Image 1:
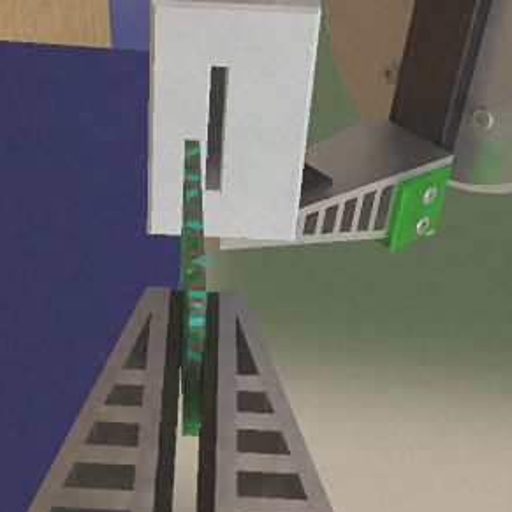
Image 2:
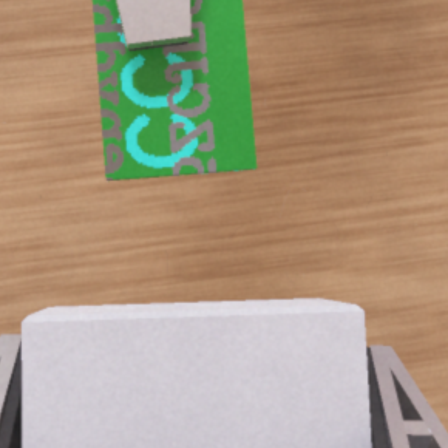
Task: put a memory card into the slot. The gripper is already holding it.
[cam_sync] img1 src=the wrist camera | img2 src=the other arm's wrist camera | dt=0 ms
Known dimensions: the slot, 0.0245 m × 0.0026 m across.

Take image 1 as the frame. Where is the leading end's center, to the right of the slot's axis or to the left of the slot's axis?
Left
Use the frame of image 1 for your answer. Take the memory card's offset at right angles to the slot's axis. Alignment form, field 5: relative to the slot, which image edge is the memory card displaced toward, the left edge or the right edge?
Left edge
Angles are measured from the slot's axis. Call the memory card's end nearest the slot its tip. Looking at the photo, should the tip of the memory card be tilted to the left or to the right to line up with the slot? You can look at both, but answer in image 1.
To the right.
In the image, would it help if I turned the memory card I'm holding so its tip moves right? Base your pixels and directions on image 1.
Yes
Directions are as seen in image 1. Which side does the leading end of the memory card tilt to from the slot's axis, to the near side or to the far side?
Near side
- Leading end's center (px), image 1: x=189, y=204
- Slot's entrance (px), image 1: x=215, y=132
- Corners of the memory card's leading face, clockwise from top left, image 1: x=185, y=138, x=199, y=138, x=193, y=263, x=180, y=263
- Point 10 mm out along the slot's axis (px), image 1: x=214, y=165
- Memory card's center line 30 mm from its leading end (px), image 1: x=193, y=361
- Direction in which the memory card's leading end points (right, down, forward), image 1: [-0.02, -0.56, 0.83]
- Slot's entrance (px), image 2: x=186, y=305
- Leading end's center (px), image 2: x=181, y=175
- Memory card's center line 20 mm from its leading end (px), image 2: x=171, y=51
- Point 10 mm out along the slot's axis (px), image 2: x=184, y=239
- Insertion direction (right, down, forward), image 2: [0.03, 0.99, -0.11]
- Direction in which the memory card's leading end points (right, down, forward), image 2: [0.08, 1.00, -0.06]
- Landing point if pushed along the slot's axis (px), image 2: x=185, y=304
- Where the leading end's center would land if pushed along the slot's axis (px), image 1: x=194, y=131
